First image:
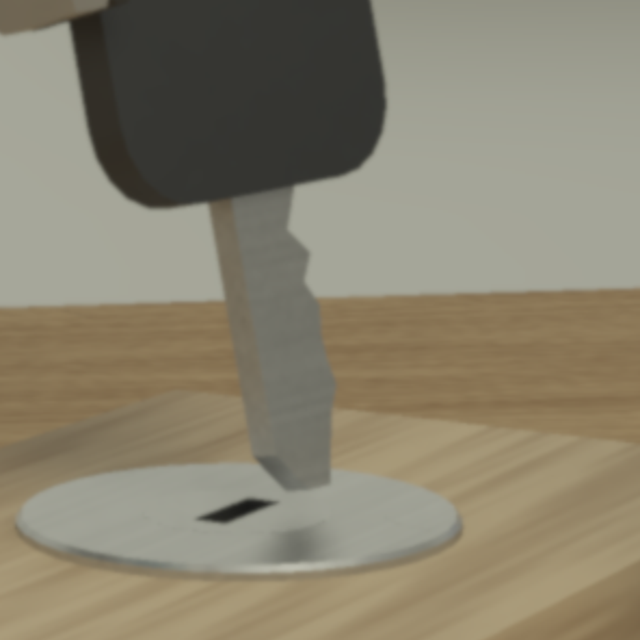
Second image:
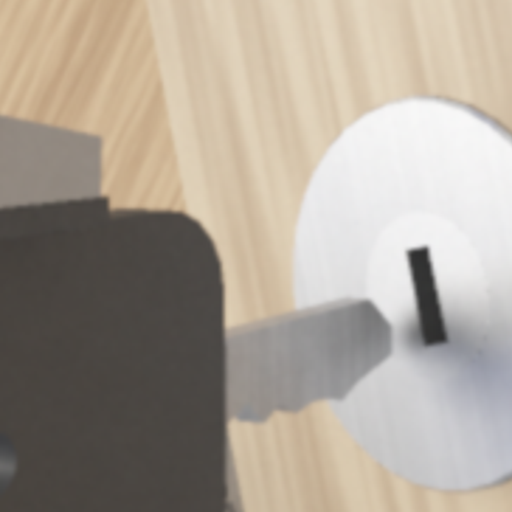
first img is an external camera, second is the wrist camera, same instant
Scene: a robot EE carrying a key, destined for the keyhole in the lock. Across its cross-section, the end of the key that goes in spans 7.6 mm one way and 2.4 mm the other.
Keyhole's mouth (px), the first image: (237, 511)
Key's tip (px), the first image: (308, 487)
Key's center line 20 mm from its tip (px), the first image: (259, 213)
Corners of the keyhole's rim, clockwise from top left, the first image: (192, 520), (248, 498), (281, 502), (225, 524)
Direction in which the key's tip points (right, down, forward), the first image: [0.17, 0.98, -0.01]
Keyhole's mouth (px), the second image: (427, 295)
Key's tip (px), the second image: (380, 339)
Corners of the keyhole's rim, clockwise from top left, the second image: (405, 249), (429, 244), (449, 342), (424, 347)
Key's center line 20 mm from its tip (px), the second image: (220, 387)
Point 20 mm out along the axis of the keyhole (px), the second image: (228, 341)
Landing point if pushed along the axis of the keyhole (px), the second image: (395, 335)
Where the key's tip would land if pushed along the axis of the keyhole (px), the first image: (308, 511)
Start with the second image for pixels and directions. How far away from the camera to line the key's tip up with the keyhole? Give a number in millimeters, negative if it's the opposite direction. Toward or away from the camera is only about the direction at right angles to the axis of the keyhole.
-4.4
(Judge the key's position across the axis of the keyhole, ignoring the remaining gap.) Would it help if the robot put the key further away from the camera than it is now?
No
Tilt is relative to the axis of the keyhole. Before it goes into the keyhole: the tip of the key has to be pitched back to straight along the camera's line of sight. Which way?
Toward the lens
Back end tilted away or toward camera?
toward
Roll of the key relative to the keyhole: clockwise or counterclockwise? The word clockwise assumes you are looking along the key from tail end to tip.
Clockwise
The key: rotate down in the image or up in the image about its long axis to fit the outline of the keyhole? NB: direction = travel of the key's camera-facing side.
Up
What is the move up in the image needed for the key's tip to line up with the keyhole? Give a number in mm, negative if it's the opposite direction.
+2.5
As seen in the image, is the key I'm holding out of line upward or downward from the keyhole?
downward
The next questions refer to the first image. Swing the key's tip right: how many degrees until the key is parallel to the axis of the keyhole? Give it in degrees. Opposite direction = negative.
-9.6
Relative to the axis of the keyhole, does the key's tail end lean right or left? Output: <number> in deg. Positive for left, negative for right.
+9.6
